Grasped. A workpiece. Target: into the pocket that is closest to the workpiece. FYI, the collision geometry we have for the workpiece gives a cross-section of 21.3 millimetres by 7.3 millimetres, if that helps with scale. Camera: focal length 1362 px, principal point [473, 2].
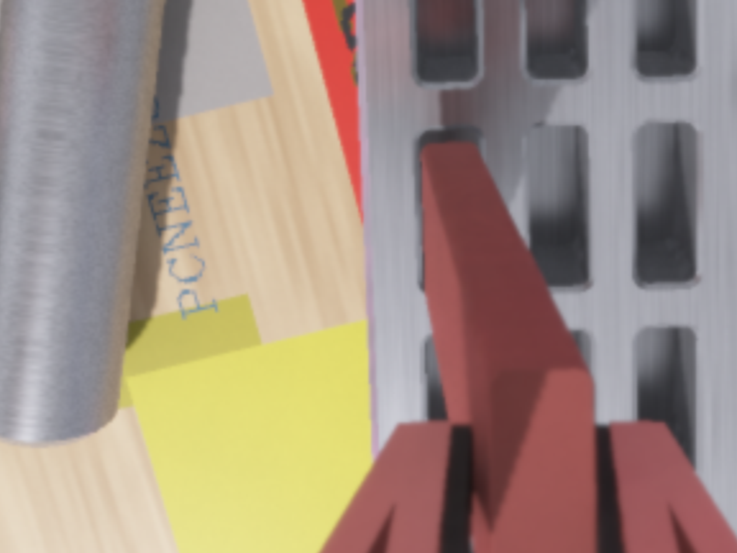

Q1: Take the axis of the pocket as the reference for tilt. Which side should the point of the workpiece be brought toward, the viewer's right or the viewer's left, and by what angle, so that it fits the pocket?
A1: The viewer's right, 4°

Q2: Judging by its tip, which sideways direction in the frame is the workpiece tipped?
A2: Left

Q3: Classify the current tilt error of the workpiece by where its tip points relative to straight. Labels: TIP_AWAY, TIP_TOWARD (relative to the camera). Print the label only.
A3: TIP_AWAY

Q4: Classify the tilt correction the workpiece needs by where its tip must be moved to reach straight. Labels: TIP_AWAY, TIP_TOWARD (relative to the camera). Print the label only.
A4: TIP_TOWARD
